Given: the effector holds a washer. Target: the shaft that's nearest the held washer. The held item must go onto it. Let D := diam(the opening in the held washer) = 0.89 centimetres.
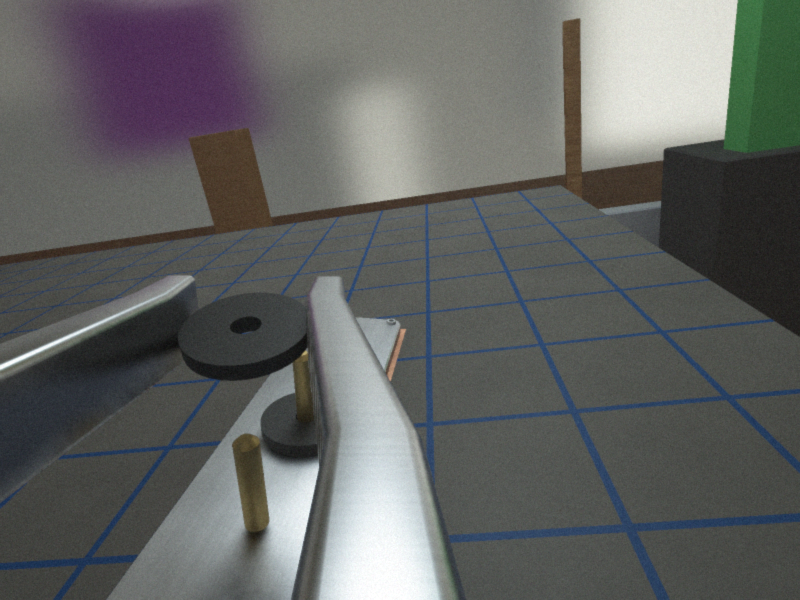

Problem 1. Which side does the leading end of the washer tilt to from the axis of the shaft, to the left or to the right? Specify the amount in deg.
Right, 3°
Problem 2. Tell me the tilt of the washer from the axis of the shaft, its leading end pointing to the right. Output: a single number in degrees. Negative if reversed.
3
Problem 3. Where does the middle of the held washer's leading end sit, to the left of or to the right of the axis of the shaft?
Right
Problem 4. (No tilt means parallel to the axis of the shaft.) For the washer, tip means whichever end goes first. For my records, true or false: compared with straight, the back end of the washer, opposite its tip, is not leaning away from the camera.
True
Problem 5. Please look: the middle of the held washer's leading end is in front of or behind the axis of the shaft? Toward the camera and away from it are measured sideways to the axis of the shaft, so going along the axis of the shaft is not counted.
Behind
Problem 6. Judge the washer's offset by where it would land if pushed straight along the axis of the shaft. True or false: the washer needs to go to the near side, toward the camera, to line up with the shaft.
True
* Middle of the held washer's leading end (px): (248, 340)
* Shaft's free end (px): (245, 437)
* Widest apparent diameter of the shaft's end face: 15 px
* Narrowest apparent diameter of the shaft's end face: 9 px
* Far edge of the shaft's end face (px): (244, 433)
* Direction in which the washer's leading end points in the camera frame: [0.00, 0.85, 0.53]
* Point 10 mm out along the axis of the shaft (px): (241, 409)
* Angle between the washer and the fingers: 77°
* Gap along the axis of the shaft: 24.7 mm
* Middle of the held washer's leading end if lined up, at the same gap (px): (234, 363)
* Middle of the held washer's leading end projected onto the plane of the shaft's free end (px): (257, 410)
